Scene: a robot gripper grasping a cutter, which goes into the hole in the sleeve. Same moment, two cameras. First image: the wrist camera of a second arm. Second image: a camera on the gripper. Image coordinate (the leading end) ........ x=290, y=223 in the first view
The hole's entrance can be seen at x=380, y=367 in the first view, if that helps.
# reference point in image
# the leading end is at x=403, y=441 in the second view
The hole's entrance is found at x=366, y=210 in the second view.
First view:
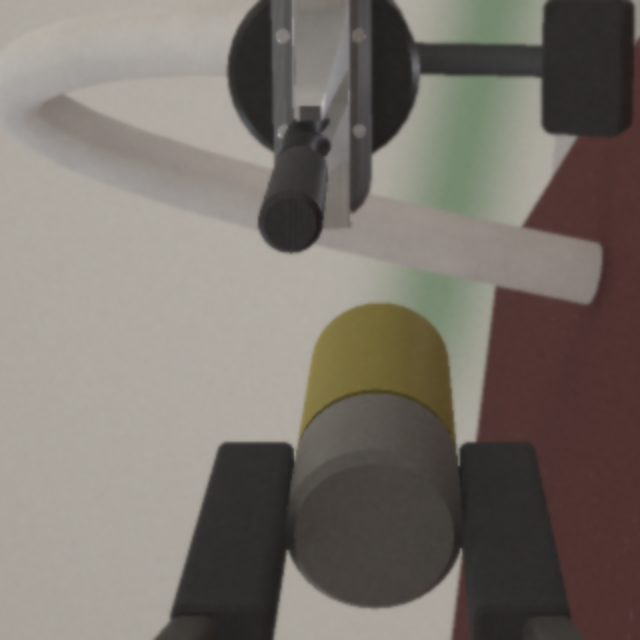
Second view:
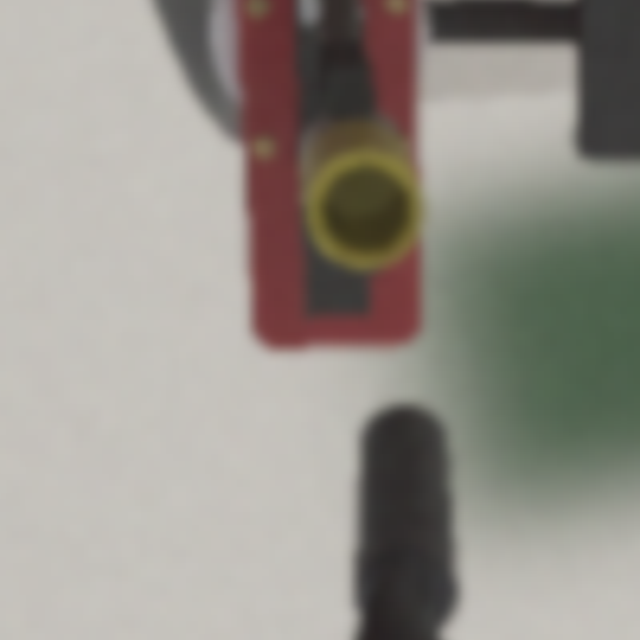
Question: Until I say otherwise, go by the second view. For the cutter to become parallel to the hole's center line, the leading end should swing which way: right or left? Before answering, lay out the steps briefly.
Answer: Leading end at x=403, y=441
50 mm back along its center line: x=406, y=608
If it were straight, that would be at x=436, y=593
The difference has a component of 33.1 px left
At about 8.6 px/mm, that's 33.1 / 8.6 = 3.8 mm
Its rear end leans asin(3.8 / 50) = 4° that way, so its leading end points right
Answer: left
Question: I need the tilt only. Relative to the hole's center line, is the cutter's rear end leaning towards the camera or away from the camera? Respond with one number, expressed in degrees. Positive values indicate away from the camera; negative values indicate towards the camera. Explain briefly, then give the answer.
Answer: If it were straight, the cutter would be seen about 21° from end-on
It's seen about 23° from end-on
Its rear end leans 23 - 21 = 2° away from the camera, so its leading end points towards the camera
Answer: +2
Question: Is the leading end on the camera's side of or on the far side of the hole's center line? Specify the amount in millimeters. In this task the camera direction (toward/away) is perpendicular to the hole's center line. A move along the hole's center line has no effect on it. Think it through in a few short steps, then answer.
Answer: The second view: leading end at x=403, y=441, hole at x=366, y=210
The first view: leading end at x=290, y=223, hole at x=380, y=367
Let g be the gap along the axis, d the offset away from the second view's camera, and s the offset to the right in the second view
s ≈ -2.5 mm
In the second view it looks 32.8 mm out along the axis: 0.24 g + 0.97 d + 0.02 s = 32.8
In the first view it looks 27.0 mm out along the axis: 0.43 g + 0.14 d + 0.89 s = 27.0
Solving: g = 61.9 mm, d = 18.5 mm
Answer: 18.5 mm to the far side
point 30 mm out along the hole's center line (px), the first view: x=382, y=290
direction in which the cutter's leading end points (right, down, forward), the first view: [0.04, 0.17, -0.98]
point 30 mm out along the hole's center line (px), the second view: x=377, y=255
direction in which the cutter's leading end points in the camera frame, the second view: [-0.06, -0.39, 0.92]
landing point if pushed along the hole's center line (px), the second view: x=376, y=314
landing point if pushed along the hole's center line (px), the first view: x=253, y=359
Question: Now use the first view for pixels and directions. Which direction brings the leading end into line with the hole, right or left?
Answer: right
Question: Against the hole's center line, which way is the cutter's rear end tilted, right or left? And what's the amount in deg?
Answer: 1 degree left
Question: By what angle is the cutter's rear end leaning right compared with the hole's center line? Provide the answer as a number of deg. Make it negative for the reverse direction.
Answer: -1
